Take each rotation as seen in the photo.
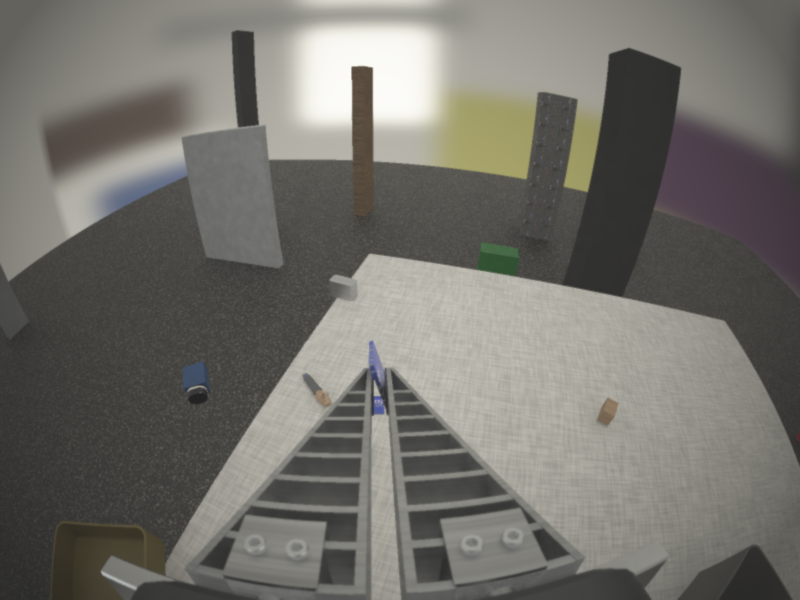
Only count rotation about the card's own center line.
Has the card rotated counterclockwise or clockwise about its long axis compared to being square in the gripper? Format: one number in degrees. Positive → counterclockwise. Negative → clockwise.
18
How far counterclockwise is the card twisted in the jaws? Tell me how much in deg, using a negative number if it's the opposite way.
18
